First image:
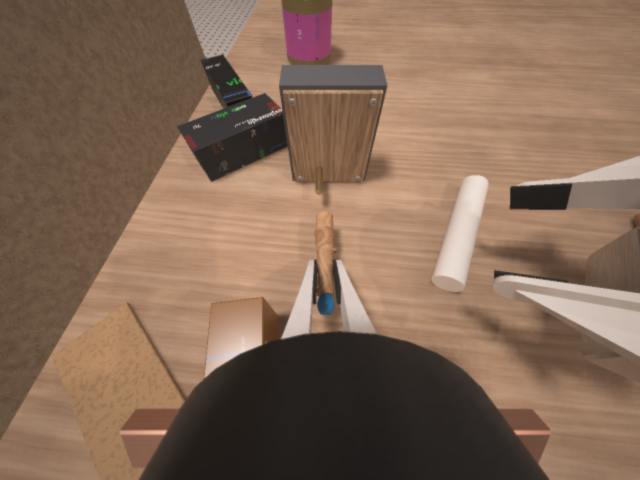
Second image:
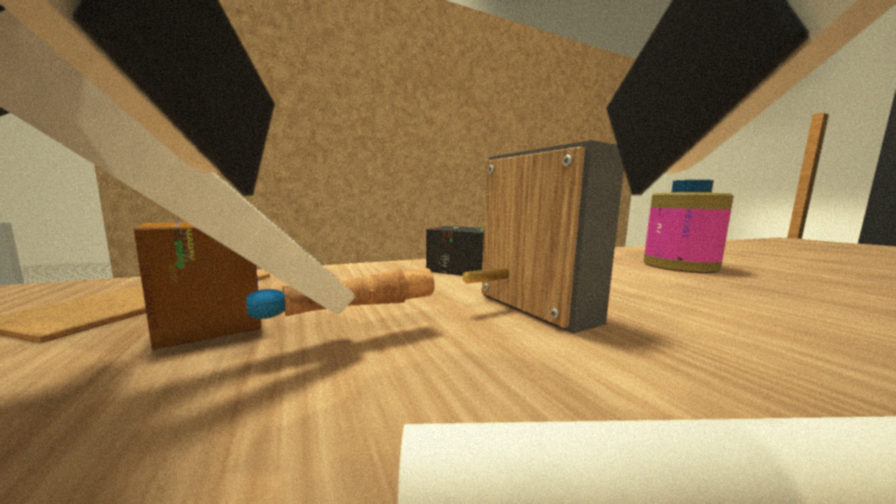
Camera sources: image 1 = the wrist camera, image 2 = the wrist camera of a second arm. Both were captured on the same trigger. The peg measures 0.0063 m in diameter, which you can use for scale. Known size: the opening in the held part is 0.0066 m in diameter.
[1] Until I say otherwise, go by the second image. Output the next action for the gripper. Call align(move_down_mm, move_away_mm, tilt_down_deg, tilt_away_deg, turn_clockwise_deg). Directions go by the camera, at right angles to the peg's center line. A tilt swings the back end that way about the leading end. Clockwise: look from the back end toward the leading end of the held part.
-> align(0.3, 4.3, 0, 0, 0)
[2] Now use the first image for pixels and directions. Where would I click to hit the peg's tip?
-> [319, 193]
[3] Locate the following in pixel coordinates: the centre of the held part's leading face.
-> [324, 215]
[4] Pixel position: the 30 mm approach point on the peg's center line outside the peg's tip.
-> [319, 224]
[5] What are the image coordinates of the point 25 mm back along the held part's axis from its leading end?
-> [324, 244]
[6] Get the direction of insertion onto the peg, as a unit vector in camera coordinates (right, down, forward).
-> [0.00, -0.88, 0.48]
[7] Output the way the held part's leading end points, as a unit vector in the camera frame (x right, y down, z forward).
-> [0.00, -0.88, 0.48]
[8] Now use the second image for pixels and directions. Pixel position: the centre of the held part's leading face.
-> [428, 282]
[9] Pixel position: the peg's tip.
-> [464, 278]
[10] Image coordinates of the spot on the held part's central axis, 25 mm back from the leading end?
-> [377, 289]
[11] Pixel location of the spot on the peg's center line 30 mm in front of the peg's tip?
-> [411, 284]
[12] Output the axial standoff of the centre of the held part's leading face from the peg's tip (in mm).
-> 23.3
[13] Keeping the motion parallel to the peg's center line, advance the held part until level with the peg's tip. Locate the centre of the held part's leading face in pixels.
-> [468, 277]
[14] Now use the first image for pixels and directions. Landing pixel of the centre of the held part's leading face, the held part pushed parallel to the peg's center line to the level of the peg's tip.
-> [324, 192]
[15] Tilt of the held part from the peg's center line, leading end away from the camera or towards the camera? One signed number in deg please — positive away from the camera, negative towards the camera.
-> 0
